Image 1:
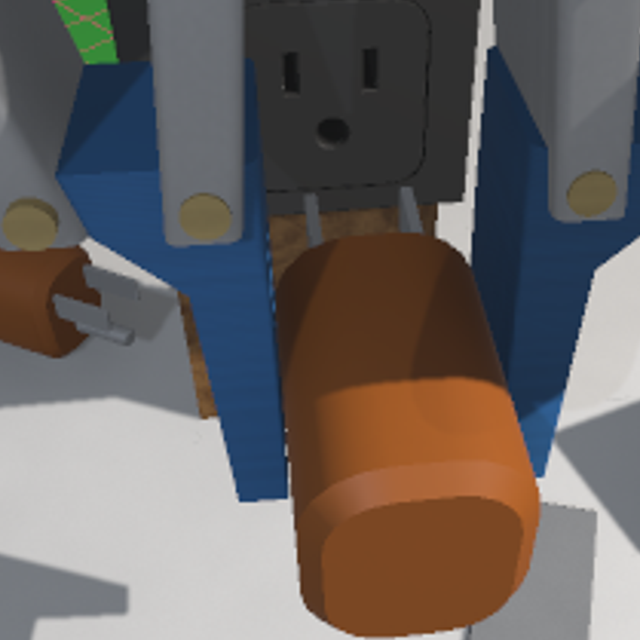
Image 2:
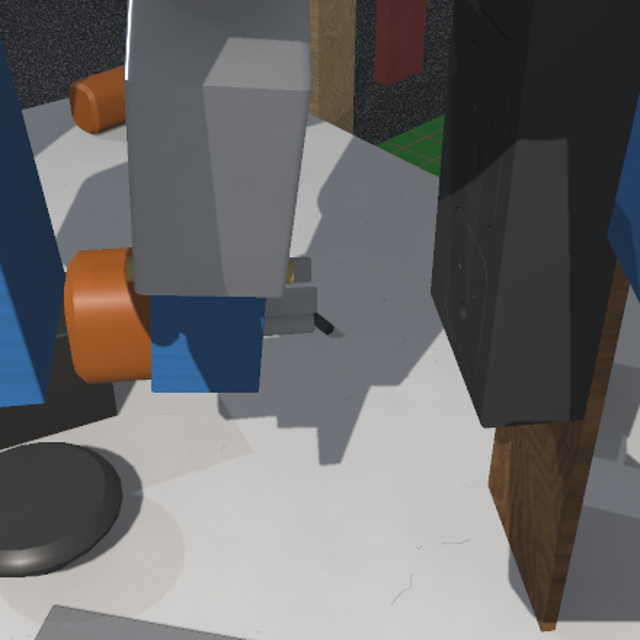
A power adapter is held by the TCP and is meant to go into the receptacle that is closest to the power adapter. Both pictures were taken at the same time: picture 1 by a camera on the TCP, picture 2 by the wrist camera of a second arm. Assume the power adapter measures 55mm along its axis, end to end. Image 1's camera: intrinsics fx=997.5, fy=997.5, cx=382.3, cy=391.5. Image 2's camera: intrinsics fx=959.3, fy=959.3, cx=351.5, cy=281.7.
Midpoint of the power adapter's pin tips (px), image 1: [358, 238]
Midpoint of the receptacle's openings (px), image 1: [331, 101]
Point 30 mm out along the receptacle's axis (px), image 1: [351, 211]
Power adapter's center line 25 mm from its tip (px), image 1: [382, 366]
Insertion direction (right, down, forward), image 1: [-0.13, -0.72, 0.68]
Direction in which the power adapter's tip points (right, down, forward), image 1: [-0.13, -0.72, 0.68]
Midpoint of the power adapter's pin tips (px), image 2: [313, 302]
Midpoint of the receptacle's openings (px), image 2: [464, 292]
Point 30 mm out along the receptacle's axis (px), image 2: [340, 300]
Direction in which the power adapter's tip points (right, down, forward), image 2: [0.99, -0.06, 0.13]
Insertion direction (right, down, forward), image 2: [0.99, -0.06, 0.13]
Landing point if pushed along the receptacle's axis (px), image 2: [464, 292]
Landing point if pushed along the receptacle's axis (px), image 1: [332, 101]
